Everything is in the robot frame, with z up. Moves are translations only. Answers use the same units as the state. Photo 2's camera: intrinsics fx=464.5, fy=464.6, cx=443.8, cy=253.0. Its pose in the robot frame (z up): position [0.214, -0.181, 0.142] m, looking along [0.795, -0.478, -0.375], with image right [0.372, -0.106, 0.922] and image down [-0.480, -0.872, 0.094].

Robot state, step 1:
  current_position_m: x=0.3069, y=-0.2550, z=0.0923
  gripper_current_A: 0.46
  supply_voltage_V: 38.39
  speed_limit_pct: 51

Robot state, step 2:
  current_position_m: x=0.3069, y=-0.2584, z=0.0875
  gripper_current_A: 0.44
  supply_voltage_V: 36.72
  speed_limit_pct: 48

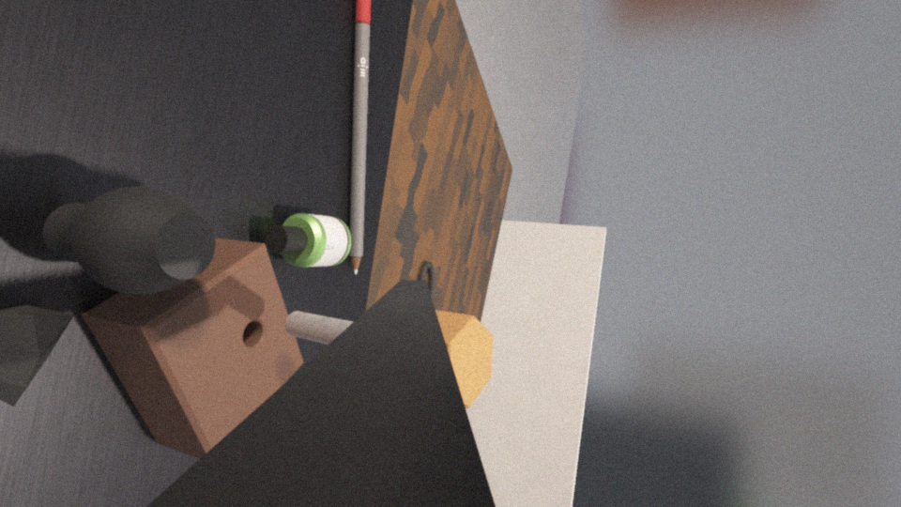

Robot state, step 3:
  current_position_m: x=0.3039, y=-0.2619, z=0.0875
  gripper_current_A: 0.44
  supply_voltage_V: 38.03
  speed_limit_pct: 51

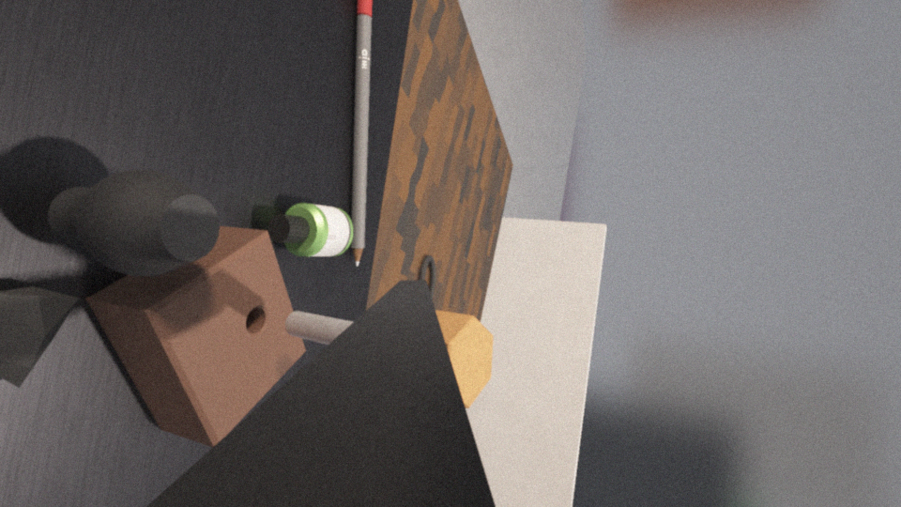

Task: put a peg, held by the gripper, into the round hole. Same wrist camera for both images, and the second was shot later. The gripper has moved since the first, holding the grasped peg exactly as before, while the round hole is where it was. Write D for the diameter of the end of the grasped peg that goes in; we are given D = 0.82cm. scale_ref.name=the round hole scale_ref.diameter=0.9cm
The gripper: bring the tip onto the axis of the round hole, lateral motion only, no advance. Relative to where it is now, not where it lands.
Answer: x=-0.0020, y=0.0000, z=0.0000
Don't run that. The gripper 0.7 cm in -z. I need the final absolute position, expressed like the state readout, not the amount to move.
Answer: x=0.3039, y=-0.2619, z=0.0805
